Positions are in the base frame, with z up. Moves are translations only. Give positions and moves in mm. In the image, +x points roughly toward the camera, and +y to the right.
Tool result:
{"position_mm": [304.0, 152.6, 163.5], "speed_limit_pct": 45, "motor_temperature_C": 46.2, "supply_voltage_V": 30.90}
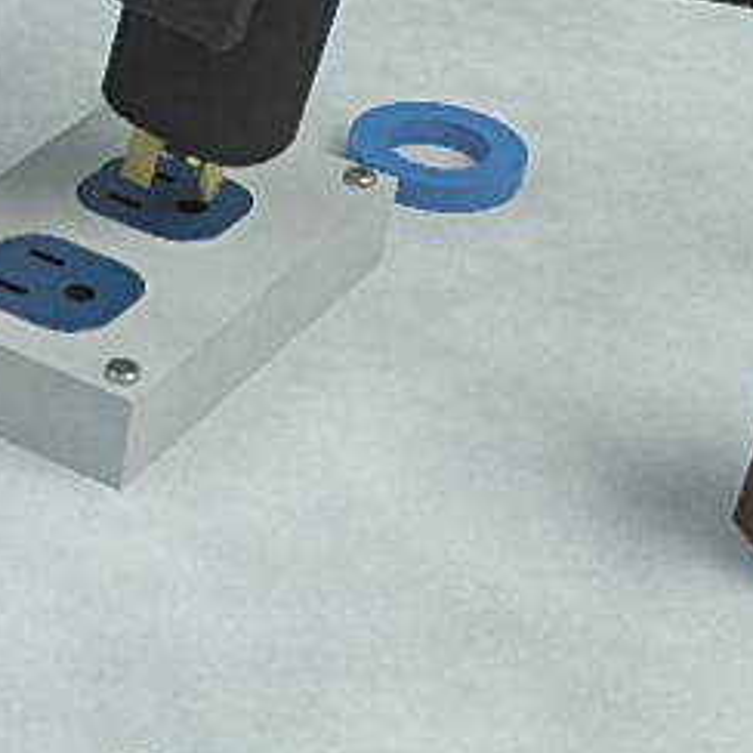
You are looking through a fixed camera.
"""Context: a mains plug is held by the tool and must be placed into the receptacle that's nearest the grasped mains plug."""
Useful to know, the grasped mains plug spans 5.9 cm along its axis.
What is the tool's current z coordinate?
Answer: 163.5 mm

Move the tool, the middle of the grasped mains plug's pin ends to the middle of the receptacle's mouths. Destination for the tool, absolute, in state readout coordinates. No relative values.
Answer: [302.8, 150.9, 159.3]
